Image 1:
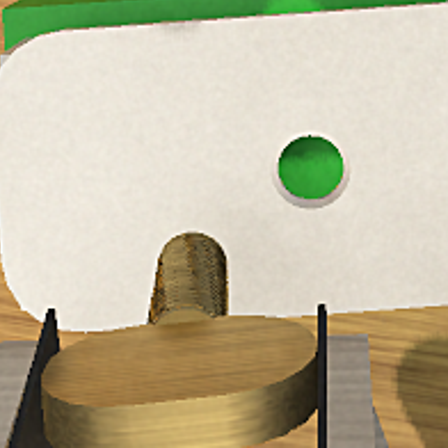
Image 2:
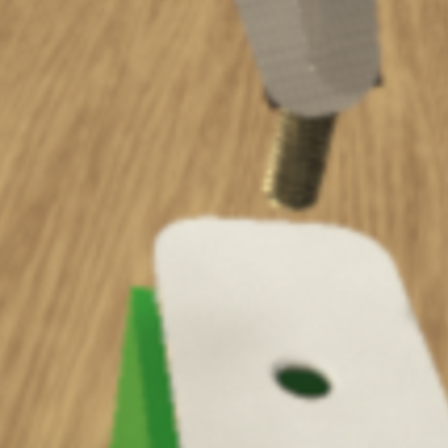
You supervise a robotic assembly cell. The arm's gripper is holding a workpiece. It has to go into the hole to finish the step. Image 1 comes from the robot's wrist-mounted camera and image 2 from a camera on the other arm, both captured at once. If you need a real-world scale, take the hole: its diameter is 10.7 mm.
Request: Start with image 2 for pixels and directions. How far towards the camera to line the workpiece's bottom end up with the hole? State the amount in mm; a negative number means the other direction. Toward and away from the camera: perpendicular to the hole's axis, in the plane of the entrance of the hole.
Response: 14
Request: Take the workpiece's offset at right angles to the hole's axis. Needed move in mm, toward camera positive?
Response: 14 mm
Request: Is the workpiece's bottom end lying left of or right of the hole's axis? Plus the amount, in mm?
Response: 10 mm left
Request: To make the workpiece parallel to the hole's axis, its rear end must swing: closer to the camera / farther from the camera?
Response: Farther
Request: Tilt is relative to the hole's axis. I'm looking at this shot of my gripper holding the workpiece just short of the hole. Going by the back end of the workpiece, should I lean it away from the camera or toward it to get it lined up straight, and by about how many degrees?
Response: Away from the camera, 4.5°
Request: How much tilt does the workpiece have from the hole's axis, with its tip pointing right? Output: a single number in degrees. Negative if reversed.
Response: -1.0
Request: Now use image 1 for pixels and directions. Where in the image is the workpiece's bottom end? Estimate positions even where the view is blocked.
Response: [192, 265]
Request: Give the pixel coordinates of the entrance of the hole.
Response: [310, 169]
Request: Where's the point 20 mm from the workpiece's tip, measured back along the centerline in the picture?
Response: [188, 320]
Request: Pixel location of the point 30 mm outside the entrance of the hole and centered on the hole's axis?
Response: [307, 227]
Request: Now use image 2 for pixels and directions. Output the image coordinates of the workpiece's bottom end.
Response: [290, 196]
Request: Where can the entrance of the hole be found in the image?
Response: [305, 376]
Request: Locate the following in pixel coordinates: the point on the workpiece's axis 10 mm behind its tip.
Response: [301, 150]
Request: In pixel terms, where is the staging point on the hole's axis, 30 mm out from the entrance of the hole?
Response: [339, 237]
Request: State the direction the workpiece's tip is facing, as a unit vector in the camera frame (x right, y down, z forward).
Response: [-0.12, 0.74, 0.66]
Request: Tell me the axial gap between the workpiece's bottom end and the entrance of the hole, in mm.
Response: 27
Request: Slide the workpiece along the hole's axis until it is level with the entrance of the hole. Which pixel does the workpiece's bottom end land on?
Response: [265, 319]
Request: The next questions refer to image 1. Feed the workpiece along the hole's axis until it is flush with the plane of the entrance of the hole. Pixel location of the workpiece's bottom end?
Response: [211, 207]
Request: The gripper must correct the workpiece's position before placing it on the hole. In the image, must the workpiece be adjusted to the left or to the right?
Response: To the right
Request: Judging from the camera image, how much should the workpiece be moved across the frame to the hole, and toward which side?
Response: 15 mm toward the right
